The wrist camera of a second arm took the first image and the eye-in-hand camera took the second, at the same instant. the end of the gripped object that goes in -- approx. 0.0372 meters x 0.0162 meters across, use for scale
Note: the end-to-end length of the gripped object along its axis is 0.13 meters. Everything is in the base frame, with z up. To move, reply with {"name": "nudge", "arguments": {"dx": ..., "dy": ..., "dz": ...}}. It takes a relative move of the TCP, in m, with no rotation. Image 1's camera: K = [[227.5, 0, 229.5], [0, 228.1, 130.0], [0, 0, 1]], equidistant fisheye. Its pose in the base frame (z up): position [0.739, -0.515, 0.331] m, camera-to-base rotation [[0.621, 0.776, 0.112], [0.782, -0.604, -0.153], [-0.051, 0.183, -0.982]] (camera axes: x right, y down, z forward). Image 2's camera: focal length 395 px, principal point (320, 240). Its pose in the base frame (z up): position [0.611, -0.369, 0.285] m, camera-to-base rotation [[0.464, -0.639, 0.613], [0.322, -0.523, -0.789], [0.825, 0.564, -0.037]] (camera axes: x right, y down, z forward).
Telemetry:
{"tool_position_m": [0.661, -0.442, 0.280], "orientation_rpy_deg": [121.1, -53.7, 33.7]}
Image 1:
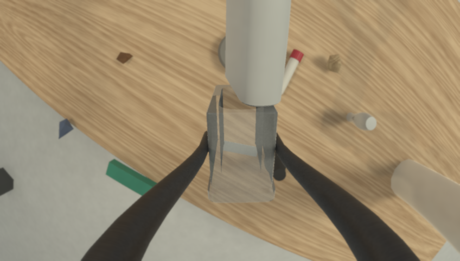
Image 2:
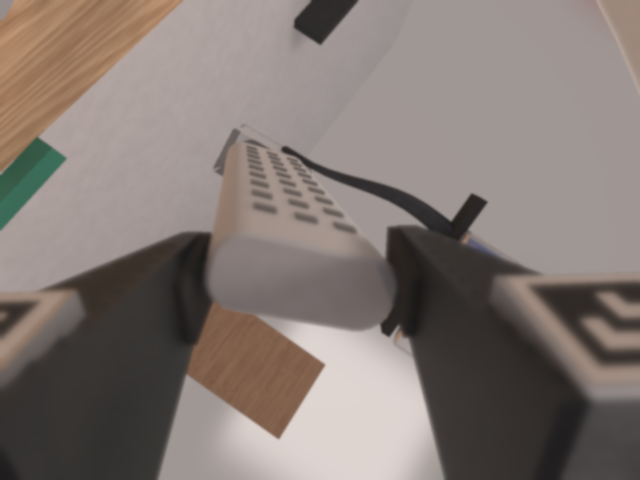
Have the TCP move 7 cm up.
{"name": "nudge", "arguments": {"dx": 0.000, "dy": 0.000, "dz": 0.070}}
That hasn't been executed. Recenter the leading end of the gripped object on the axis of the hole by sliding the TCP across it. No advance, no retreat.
{"name": "nudge", "arguments": {"dx": -0.002, "dy": -0.003, "dz": 0.001}}
